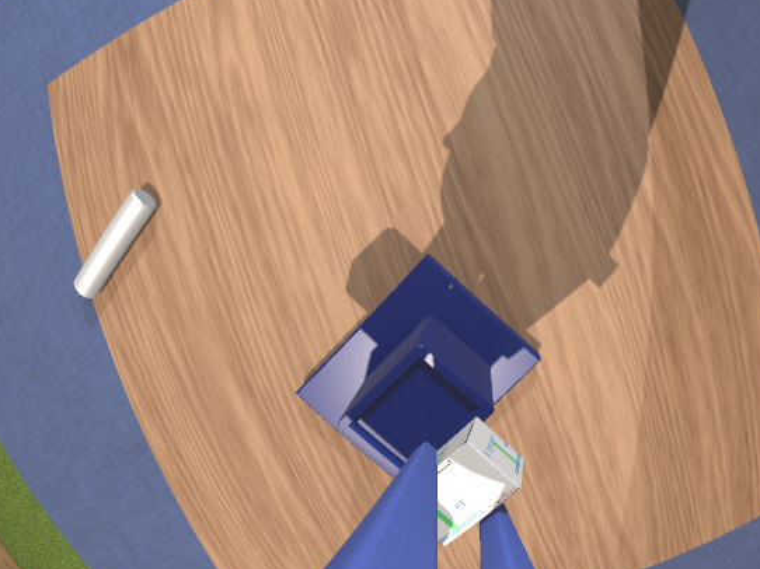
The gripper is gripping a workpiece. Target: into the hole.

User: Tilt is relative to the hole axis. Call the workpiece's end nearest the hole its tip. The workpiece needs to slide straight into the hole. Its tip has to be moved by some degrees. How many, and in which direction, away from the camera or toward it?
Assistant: 5 degrees, toward the camera.

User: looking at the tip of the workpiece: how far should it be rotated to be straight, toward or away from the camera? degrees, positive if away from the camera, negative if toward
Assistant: -5°

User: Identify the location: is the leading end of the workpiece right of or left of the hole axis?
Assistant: Right

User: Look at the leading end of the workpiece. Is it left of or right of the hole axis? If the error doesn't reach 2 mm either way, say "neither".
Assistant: Right

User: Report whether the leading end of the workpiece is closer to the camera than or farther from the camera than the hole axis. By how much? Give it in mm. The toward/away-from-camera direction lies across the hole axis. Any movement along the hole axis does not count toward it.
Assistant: Farther, 2.0 mm

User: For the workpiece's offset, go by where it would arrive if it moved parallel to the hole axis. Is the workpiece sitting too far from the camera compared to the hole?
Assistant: Yes

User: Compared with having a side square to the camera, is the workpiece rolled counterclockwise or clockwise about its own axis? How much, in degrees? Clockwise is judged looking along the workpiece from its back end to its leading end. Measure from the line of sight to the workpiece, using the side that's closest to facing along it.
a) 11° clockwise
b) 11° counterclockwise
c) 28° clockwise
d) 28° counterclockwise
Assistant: c

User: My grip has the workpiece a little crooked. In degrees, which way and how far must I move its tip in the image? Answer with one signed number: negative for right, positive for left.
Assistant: 8°

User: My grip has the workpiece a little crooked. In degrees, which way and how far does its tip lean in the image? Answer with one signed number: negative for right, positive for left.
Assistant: -8°

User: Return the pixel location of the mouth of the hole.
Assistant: (413, 419)

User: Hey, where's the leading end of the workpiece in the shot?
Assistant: (466, 466)

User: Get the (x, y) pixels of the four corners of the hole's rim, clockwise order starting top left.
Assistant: (353, 425), (420, 362), (476, 410), (408, 471)

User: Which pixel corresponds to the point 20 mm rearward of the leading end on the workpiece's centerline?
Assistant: (455, 495)

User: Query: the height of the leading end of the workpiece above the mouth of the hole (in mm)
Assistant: 24.5 mm

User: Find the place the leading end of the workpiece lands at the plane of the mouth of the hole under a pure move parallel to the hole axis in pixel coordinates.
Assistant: (467, 432)

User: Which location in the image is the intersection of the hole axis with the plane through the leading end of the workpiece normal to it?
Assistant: (404, 452)
